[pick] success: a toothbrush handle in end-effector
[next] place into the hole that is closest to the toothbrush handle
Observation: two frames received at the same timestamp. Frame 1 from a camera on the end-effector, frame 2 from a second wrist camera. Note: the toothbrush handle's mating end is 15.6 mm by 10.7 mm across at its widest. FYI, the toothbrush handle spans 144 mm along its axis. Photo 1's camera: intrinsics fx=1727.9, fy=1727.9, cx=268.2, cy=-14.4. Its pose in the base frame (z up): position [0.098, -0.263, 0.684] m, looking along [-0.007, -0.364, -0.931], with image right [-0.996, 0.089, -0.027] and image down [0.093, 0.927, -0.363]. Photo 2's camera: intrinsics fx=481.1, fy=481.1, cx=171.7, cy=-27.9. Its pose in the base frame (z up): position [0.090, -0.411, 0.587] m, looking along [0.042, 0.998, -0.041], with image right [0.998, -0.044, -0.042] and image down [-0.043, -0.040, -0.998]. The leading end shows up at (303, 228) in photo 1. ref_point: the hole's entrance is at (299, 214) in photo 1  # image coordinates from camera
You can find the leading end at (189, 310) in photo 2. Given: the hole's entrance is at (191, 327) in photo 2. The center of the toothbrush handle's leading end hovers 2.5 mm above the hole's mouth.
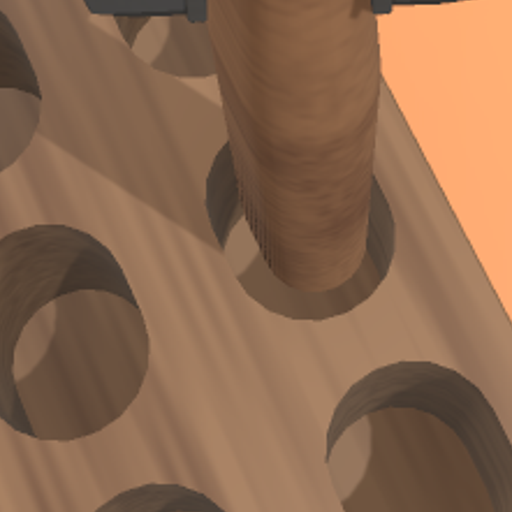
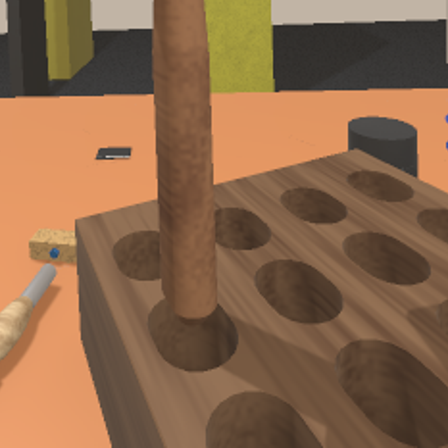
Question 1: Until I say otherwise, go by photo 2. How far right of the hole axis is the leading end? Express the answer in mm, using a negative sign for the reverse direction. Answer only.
-0.3

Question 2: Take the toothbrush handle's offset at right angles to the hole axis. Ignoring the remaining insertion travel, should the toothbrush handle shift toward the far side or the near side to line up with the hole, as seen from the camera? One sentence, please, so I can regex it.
It should shift toward the near side.

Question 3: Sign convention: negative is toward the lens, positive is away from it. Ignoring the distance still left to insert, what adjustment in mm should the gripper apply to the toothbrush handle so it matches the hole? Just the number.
-2.1

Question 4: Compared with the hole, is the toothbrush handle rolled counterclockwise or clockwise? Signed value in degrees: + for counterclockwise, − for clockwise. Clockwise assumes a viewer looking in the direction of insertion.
0

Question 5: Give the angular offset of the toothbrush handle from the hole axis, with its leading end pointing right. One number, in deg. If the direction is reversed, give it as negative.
0

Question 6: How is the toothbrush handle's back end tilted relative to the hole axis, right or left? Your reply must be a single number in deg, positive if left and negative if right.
0
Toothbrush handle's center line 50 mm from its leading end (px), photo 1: (295, 78)
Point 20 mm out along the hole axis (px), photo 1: (297, 164)
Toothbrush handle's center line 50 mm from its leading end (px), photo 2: (181, 93)
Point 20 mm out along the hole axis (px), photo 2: (188, 240)
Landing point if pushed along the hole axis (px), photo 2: (190, 320)
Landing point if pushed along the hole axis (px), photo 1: (303, 233)

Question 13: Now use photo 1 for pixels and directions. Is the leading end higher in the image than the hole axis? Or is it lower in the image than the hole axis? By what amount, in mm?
Lower, 2.0 mm
